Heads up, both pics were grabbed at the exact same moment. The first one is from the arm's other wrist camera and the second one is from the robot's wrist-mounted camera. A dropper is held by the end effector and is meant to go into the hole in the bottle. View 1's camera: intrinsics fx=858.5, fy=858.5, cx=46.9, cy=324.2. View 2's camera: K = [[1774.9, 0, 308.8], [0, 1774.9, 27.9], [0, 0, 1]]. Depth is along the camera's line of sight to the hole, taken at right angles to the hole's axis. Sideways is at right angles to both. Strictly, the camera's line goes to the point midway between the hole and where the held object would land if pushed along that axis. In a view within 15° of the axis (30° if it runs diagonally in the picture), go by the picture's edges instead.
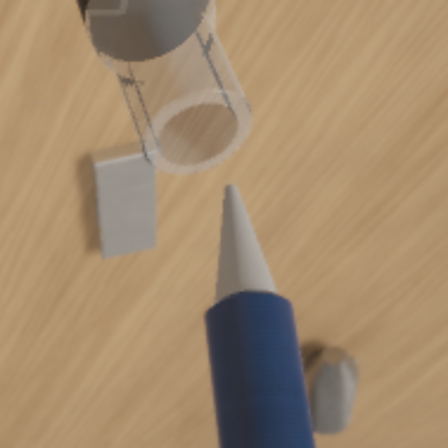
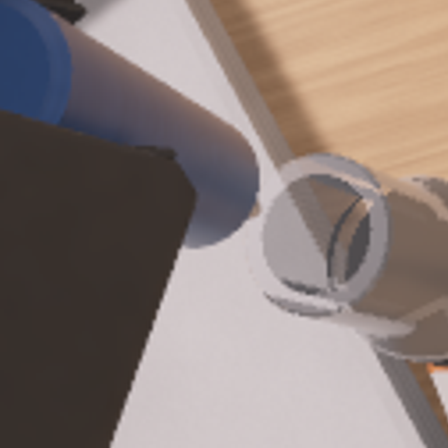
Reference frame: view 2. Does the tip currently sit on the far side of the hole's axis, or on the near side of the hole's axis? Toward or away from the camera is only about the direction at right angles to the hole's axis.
far side
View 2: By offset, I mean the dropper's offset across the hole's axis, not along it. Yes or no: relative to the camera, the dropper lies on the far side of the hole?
Yes
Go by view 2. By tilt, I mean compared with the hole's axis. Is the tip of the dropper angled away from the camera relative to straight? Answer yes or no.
yes
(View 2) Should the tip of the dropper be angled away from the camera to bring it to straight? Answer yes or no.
no
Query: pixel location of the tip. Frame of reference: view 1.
(230, 187)
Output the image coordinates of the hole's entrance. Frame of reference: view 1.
(197, 135)
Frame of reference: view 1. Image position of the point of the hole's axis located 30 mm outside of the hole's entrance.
(265, 304)
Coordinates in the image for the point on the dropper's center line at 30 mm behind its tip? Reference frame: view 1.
(259, 398)
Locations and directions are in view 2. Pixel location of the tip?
(252, 208)
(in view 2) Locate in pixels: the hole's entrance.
(315, 233)
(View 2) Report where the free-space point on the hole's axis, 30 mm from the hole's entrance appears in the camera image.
(158, 183)
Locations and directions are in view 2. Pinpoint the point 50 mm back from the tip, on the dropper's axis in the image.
(59, 116)
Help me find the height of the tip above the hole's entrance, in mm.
11.0 mm
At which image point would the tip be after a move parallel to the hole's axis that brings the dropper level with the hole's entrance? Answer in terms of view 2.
(304, 225)
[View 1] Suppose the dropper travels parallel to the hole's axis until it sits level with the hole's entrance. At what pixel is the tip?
(207, 131)
